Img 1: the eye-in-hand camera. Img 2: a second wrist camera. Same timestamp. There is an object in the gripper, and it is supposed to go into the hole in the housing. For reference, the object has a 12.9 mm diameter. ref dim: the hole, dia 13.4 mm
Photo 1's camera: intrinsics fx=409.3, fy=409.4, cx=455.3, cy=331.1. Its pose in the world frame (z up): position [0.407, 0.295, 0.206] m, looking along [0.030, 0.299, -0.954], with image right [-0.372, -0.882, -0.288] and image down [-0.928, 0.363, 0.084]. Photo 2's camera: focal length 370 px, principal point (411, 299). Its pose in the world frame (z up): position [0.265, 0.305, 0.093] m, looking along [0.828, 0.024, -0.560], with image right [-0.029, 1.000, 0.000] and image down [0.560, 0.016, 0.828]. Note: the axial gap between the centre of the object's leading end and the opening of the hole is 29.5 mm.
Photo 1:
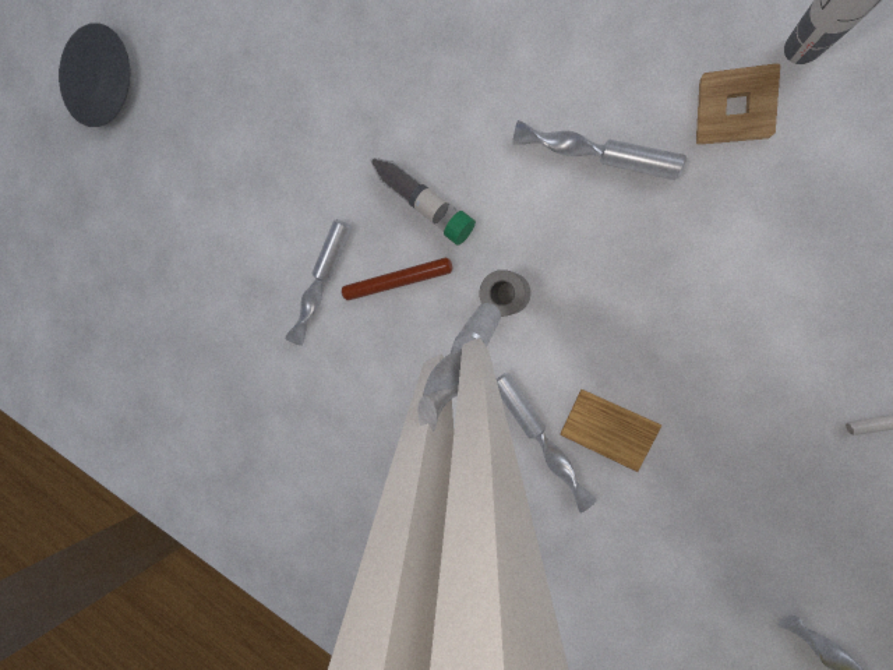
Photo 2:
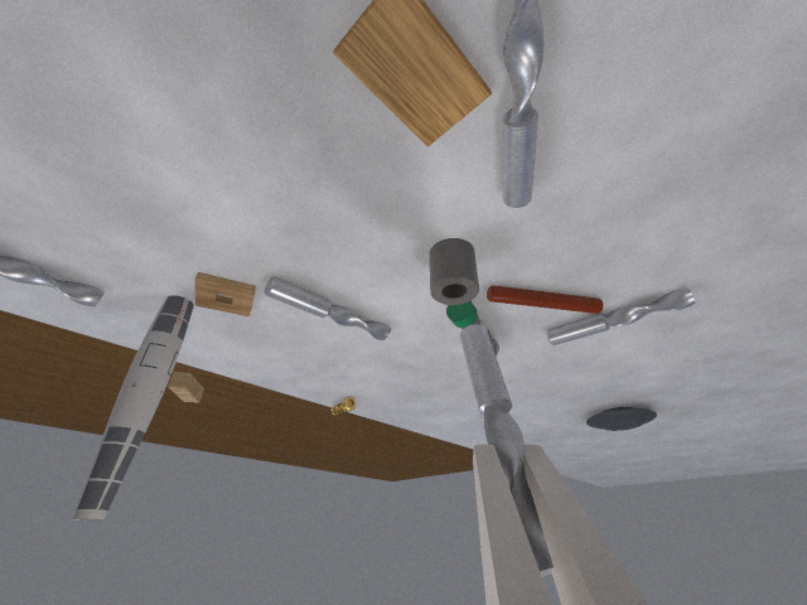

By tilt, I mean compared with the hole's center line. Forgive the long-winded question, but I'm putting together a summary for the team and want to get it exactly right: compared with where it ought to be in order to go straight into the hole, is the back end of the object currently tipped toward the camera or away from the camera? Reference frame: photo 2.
Toward
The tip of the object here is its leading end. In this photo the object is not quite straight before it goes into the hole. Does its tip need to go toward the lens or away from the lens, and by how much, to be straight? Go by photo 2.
Toward the lens, 14°
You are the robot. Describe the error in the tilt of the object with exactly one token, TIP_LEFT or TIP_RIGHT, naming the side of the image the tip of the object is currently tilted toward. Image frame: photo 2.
TIP_LEFT
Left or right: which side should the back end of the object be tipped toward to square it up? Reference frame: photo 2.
Left
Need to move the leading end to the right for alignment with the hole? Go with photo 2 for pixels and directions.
No
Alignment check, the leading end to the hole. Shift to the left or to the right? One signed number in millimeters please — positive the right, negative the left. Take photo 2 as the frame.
-7
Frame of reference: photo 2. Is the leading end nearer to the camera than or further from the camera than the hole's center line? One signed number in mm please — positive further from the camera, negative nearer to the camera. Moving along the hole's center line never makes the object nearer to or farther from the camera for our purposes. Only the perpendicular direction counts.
-8
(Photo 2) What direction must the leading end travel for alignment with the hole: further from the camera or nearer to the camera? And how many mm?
8 mm further
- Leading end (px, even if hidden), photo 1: (488, 314)
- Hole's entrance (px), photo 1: (501, 293)
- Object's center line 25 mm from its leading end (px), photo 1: (477, 332)
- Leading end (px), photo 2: (472, 332)
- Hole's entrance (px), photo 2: (454, 292)
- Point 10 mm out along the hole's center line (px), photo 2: (456, 307)
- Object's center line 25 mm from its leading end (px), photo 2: (486, 376)
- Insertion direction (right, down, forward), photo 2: [0.00, -0.83, 0.56]
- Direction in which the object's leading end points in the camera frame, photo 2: [-0.09, -0.66, 0.75]
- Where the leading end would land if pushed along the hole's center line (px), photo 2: (467, 281)
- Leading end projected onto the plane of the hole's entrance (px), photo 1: (499, 312)
